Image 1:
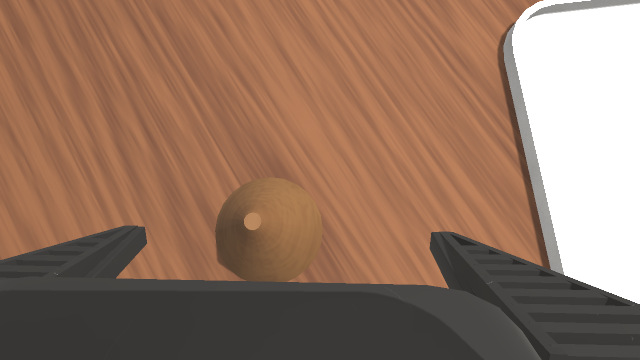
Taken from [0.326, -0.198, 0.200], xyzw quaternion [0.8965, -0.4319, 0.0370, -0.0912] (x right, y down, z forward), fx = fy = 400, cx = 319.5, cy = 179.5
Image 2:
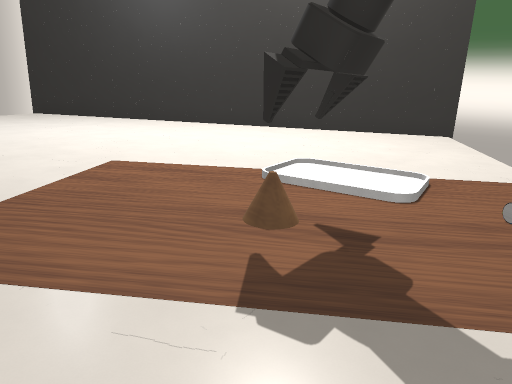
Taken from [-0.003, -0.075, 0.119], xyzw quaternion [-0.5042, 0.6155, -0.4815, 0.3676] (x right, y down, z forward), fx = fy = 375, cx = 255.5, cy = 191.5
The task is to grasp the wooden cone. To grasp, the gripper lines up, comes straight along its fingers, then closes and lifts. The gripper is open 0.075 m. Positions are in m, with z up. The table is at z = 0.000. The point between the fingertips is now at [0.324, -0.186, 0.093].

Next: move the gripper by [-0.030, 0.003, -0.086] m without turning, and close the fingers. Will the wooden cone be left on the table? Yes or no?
Yes

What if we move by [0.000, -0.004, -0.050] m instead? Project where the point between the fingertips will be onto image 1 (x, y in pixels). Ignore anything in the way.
[307, 251]

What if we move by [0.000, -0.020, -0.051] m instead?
[341, 278]
